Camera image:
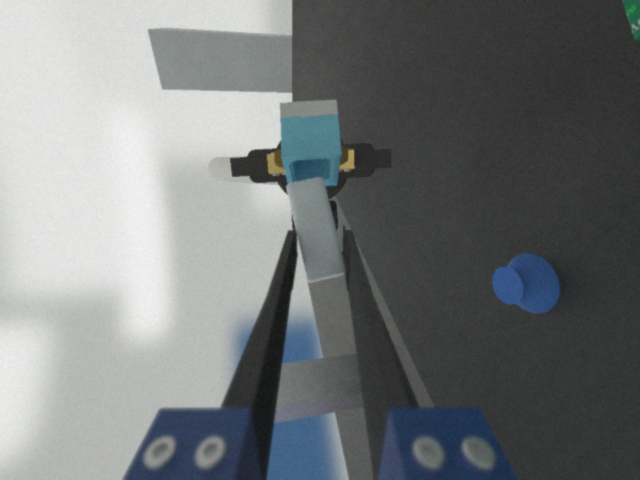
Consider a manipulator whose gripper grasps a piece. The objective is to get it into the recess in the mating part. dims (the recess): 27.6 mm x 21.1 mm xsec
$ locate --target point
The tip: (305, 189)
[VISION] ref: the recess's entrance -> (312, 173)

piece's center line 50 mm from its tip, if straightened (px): (310, 277)
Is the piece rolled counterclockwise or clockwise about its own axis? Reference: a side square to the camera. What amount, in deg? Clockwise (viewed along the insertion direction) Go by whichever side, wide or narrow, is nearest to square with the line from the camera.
clockwise, 3°
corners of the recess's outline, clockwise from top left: (292, 162), (331, 160), (329, 182), (296, 184)
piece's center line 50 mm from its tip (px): (325, 275)
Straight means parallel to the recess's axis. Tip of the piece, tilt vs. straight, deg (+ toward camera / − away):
3°
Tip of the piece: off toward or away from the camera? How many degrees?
Toward, 3°
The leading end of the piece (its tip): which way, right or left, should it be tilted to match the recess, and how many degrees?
Right, 10°
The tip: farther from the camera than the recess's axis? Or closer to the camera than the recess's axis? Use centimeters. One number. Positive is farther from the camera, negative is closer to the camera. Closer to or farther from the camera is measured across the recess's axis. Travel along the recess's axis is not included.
-0.15
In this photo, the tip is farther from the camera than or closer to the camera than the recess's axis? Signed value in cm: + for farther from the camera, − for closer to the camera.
-0.15
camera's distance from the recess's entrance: 17.3 cm
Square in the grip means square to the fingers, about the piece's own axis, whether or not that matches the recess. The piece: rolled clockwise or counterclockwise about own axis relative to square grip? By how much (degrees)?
clockwise, 2°
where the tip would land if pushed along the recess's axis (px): (304, 172)
